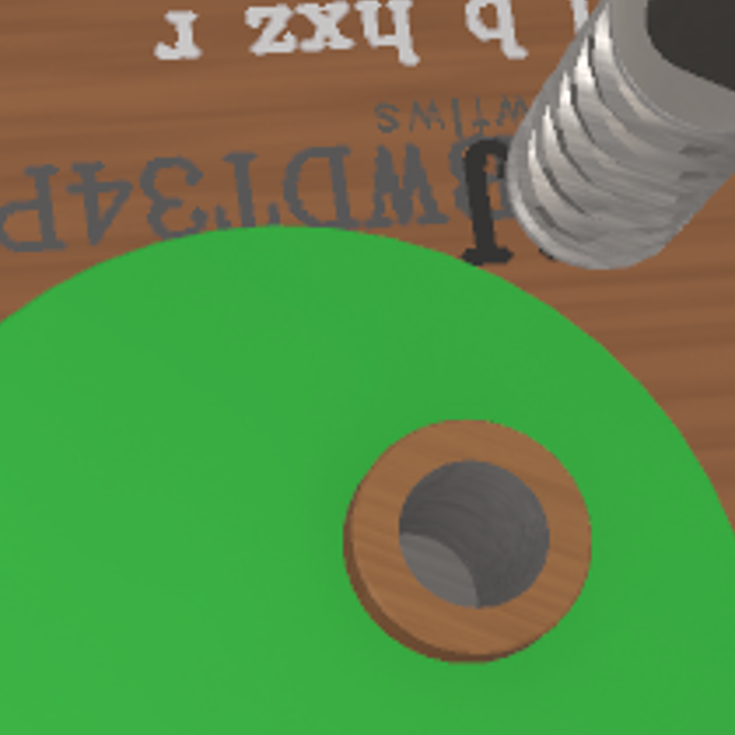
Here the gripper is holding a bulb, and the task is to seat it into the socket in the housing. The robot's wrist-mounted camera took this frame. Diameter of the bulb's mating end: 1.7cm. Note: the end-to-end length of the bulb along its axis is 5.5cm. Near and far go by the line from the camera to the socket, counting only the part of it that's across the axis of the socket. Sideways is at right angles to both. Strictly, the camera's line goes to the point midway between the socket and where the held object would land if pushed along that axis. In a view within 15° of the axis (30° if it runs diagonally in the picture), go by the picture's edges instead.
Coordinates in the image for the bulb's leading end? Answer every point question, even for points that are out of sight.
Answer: (597, 178)
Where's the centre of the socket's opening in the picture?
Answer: (474, 534)
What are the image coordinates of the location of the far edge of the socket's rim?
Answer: (520, 479)
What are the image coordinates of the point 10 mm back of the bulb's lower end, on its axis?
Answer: (668, 88)
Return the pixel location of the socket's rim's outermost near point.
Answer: (427, 589)
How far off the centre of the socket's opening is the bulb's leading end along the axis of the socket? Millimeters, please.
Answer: 40.2 mm
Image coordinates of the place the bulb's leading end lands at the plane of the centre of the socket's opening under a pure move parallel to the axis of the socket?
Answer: (395, 447)
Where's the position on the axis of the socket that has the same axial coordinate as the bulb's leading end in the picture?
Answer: (705, 295)
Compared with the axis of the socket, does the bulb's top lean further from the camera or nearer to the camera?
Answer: Nearer
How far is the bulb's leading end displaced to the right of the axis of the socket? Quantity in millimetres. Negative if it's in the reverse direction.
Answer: -13.5
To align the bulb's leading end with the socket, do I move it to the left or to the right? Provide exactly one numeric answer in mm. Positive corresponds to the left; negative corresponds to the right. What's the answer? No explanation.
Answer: -13.5
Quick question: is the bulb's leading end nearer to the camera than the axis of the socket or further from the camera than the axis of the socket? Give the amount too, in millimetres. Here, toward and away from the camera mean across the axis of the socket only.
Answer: 2.1 mm further
